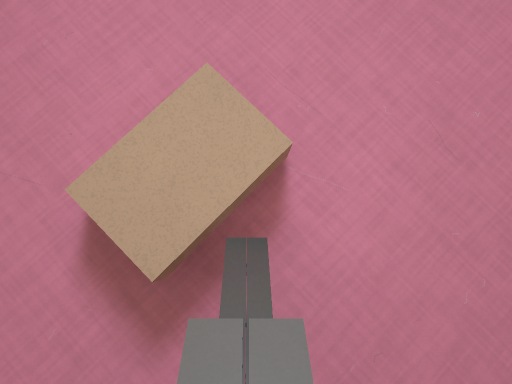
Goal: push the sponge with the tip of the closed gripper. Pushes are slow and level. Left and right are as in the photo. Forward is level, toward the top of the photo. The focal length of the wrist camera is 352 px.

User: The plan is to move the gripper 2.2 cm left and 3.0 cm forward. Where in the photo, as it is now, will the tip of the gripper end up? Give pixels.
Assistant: (205, 195)

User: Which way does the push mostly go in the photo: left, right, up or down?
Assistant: up

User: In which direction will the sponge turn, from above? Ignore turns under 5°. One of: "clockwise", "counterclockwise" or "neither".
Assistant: neither
